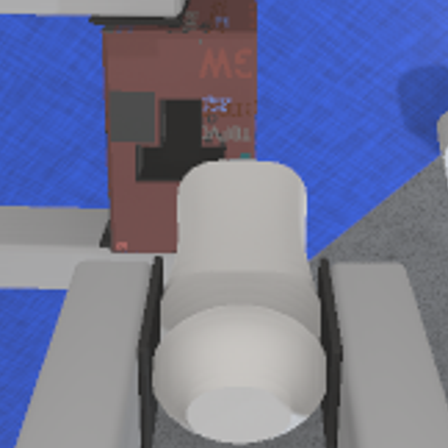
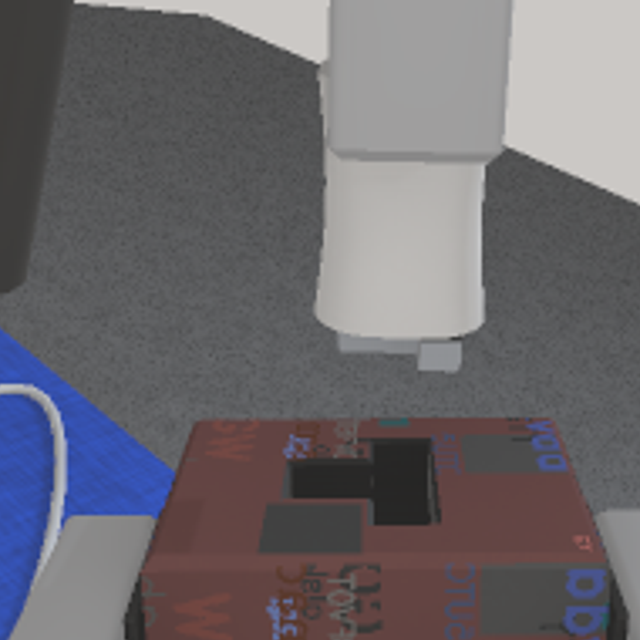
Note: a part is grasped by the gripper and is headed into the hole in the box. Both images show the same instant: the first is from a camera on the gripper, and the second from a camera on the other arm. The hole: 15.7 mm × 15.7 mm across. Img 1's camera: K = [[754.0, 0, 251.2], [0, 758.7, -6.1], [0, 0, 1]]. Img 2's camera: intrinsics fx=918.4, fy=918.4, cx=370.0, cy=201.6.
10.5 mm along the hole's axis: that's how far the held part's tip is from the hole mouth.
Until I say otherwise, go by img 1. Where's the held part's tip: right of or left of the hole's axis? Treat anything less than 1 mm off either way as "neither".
right

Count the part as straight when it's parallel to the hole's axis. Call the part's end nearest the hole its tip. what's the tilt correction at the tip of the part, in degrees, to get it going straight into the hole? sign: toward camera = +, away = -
-2°

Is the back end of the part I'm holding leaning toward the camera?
No.

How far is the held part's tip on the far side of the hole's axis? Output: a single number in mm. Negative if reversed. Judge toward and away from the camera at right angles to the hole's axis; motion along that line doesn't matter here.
3
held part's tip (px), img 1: (242, 193)
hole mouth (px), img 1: (180, 141)
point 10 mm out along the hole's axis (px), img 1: (175, 168)
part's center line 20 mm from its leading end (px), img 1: (241, 269)
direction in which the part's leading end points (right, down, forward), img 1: [0.00, -0.31, 0.95]
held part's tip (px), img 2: (396, 344)
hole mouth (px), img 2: (360, 477)
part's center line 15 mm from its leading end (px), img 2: (401, 224)
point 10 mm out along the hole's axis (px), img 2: (358, 395)
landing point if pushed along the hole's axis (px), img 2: (396, 424)
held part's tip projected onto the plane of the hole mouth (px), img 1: (242, 163)

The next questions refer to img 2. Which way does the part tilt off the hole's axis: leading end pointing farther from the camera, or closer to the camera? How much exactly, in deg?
0°
